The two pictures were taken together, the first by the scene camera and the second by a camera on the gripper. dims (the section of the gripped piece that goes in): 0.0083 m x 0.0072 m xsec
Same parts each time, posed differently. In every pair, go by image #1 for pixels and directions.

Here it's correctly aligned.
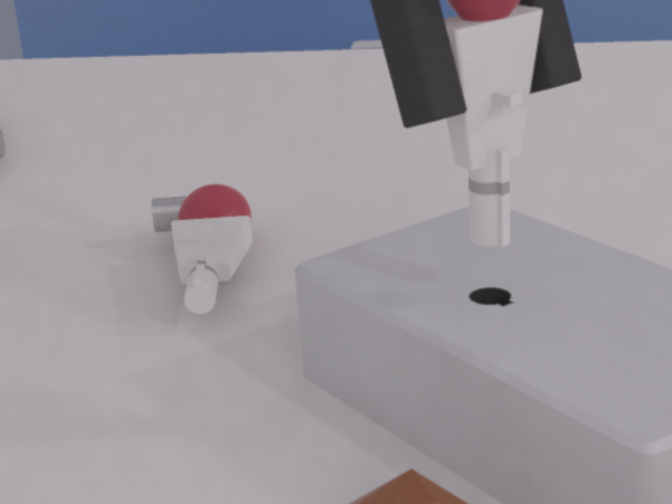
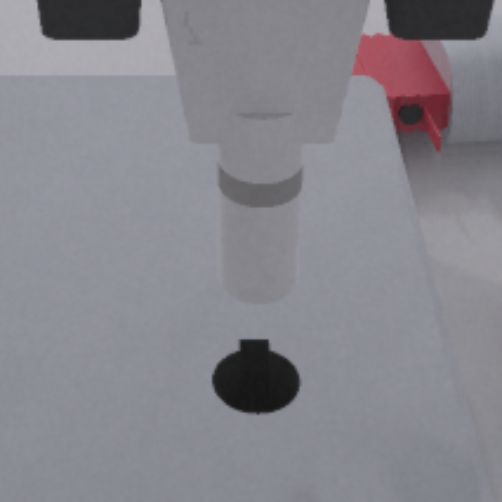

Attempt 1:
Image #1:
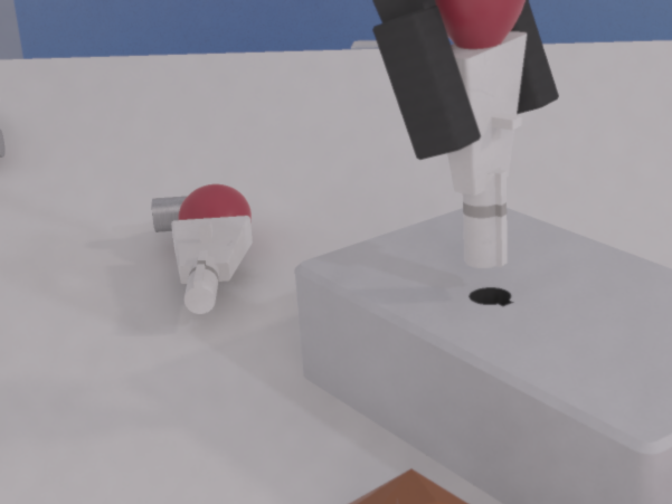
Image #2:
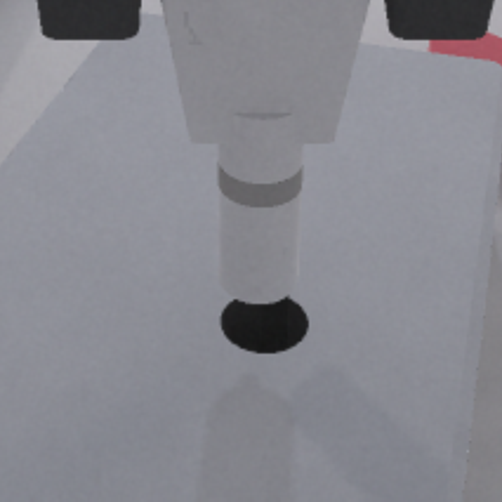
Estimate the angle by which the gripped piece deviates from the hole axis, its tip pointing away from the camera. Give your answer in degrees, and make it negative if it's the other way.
0
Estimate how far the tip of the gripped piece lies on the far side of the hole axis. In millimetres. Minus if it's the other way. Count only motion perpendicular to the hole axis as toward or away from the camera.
1.6
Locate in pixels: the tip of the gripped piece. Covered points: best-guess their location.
[483, 261]

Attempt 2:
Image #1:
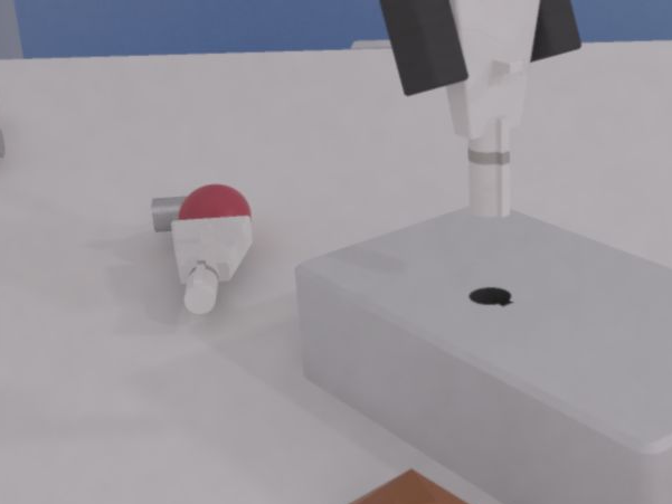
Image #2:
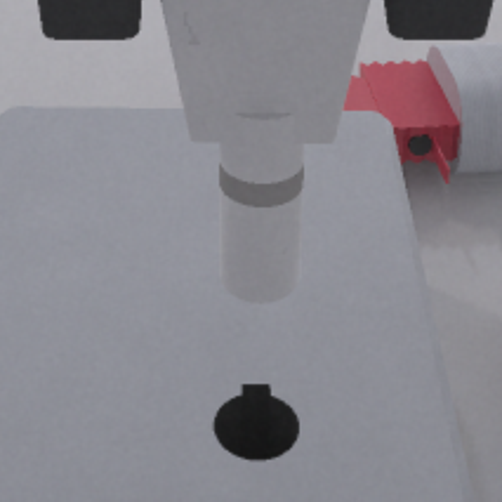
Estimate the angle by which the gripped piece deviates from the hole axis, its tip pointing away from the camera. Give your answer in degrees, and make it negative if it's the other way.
0
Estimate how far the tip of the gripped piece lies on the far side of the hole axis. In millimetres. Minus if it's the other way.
0.0
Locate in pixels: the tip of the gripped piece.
[488, 210]

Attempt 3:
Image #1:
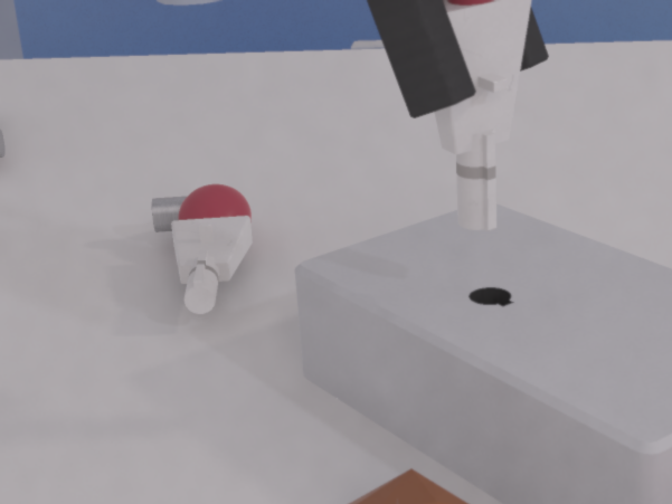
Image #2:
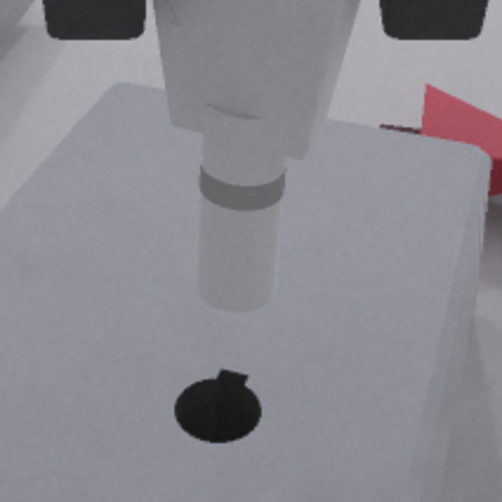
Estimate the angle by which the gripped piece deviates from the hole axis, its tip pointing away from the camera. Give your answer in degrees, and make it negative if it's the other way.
2
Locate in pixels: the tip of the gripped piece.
[477, 222]

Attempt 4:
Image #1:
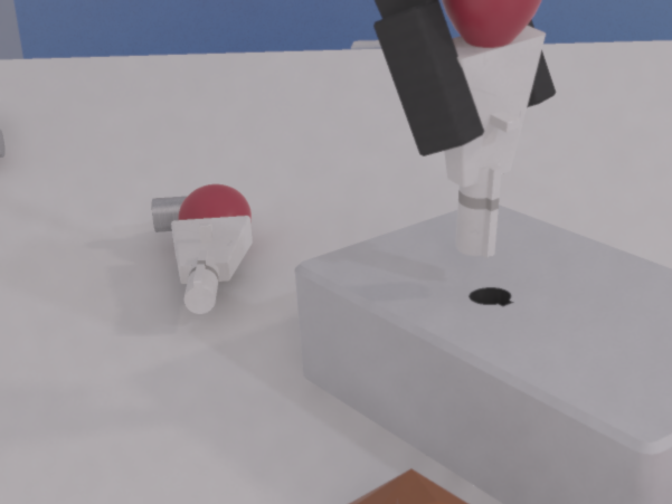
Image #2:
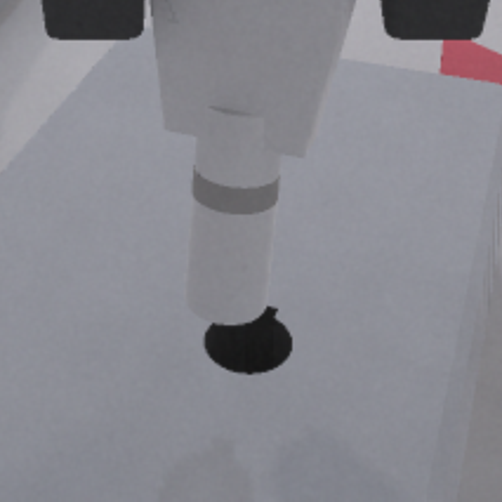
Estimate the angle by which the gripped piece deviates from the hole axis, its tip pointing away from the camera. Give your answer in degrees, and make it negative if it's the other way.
7
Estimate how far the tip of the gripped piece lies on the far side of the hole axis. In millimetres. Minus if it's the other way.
4.3
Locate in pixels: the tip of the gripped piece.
[474, 247]
